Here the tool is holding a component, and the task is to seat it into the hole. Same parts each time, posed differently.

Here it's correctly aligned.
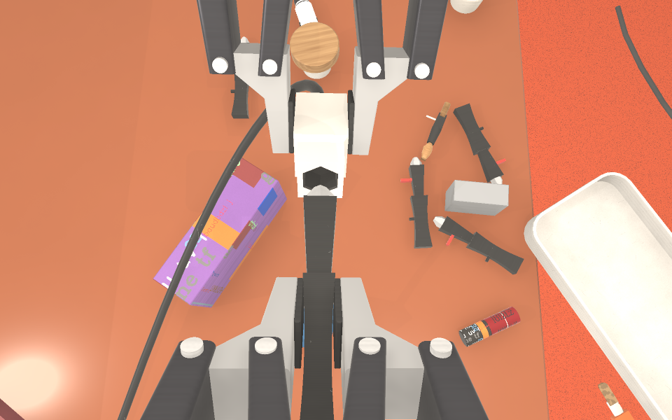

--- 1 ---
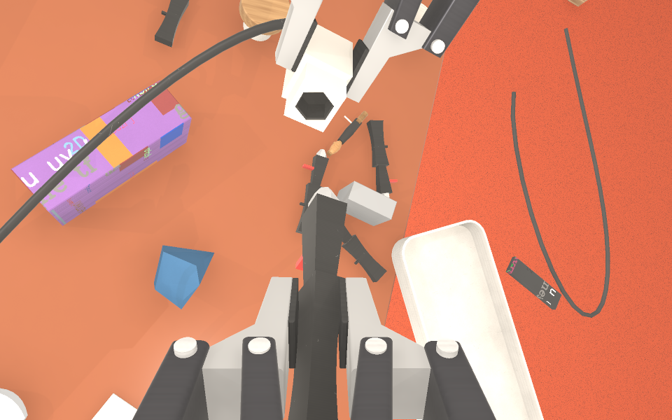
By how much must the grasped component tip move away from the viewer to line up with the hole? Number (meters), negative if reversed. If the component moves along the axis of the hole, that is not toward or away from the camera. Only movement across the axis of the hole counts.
-0.014
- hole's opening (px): (314, 106)
